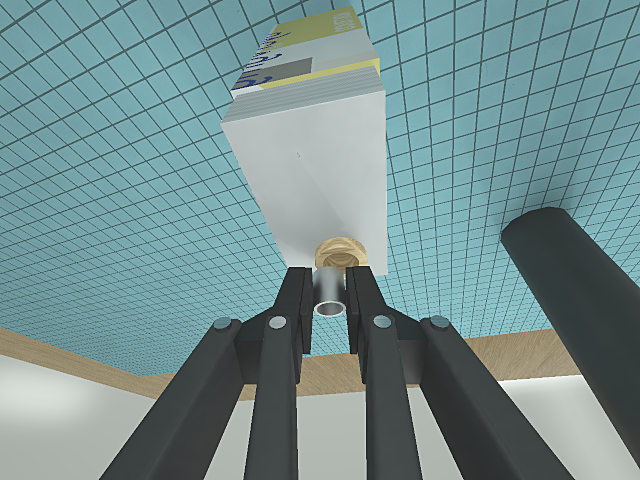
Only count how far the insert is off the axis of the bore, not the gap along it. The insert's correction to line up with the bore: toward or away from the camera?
Toward

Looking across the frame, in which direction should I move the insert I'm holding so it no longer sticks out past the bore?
To the right.

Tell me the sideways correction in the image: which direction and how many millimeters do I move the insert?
Right, 6 mm
